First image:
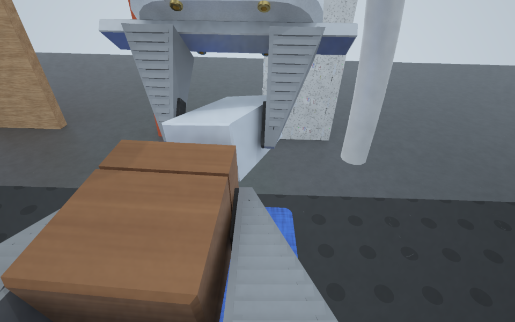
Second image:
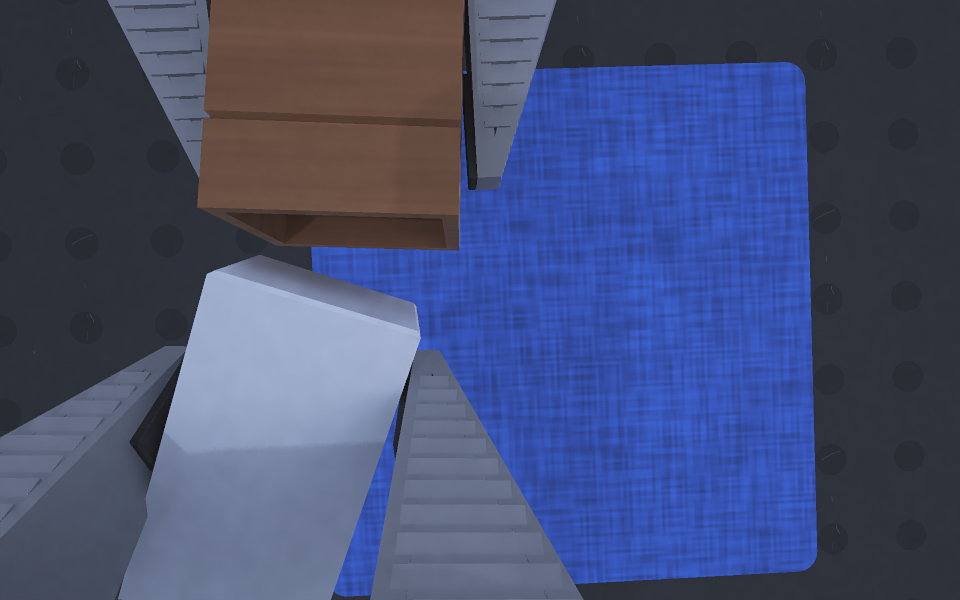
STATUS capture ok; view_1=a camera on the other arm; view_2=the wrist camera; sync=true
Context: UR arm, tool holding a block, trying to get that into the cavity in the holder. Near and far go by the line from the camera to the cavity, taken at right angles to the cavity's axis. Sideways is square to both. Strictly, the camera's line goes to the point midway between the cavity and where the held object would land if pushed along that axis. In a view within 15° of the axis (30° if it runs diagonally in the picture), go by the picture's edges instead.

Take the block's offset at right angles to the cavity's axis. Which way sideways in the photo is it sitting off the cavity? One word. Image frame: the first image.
right
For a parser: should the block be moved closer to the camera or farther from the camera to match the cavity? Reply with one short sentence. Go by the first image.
It should be moved farther from the camera.
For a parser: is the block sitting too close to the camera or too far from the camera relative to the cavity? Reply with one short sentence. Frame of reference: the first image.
It is too close to the camera.
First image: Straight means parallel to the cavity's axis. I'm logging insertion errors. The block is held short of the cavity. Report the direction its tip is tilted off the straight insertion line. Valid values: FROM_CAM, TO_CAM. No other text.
TO_CAM
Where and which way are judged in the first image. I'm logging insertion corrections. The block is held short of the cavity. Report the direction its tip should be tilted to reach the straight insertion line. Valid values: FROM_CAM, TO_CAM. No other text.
FROM_CAM
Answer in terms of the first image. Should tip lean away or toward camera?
away
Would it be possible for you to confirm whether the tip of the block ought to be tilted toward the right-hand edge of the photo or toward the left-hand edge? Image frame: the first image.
It ought to be tilted toward the right-hand edge.
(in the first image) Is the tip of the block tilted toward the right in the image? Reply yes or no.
no
